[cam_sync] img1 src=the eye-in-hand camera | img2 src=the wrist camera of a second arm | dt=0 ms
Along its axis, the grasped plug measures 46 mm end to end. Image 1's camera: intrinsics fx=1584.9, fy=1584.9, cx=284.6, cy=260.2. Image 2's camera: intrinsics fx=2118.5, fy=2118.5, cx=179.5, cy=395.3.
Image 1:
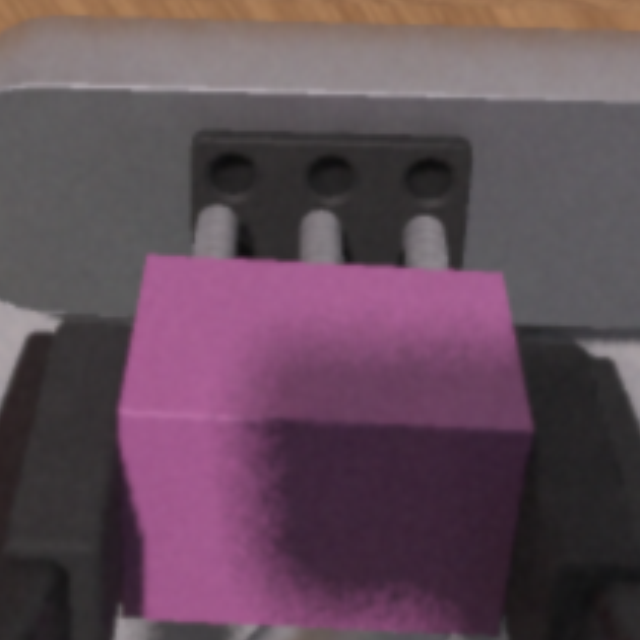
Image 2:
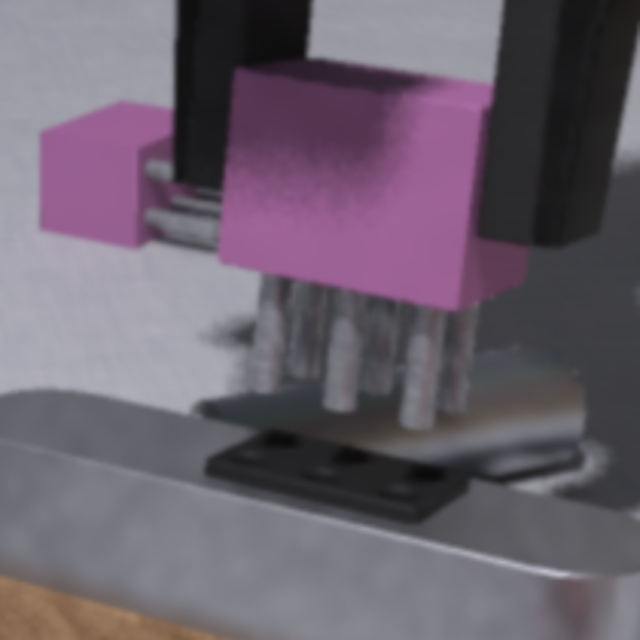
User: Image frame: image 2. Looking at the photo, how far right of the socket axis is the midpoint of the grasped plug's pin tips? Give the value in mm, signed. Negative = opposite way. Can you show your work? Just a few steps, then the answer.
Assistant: Tip at [357, 398], socket at [338, 465]
Gap along the axis ≈ 10.5 mm
Pushed straight in, it lands at [350, 466]
Its miss has a component of 11.6 px right
Scale that way ≈ 6.81 px/mm
Offset = 11.6 / 6.81 = 1.7 mm
Answer: 1.7
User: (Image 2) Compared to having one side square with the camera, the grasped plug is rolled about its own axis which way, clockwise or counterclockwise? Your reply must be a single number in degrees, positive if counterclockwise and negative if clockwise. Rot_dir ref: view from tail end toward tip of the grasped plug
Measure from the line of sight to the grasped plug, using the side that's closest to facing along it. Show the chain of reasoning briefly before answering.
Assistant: Across its tip, its midline runs from [275, 379] to [443, 418]
Square to the camera, that would run from [264, 387] to [451, 408]
So it's rolled about 24° clockwise
Answer: -24
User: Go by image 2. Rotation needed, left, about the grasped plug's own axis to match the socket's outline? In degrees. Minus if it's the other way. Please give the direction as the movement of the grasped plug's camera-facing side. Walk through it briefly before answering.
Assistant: Across its tip, its midline runs from [275, 379] to [443, 418]
Matched to the socket, that would run from [274, 379] to [444, 417]
So it's rolled about 1° left
Answer: -1
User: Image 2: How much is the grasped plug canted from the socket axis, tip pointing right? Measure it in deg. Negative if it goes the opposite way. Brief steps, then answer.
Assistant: Tip at [357, 398]
30 mm back along its center line: [380, 195]
If it were straight, that would be at [378, 195]
The difference has a component of 1.6 px right
At about 7.06 px/mm, that's 1.6 / 7.06 = 0.2 mm
Its tail end leans asin(0.2 / 30) = 0° that way
Answer: 0
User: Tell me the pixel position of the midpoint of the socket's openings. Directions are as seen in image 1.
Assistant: [329, 222]
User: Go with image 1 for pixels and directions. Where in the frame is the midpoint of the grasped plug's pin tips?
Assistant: [317, 272]
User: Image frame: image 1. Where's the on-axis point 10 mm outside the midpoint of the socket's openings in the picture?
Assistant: [330, 264]
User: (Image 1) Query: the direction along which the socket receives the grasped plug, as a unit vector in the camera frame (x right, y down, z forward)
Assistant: [0.01, -0.52, 0.86]
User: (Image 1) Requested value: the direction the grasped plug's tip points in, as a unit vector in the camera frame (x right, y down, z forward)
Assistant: [0.02, -0.51, 0.86]
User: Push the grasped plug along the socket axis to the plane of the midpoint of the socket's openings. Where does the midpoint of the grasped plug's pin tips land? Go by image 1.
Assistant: [316, 228]
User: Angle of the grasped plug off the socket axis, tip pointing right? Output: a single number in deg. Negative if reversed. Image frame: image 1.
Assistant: 1
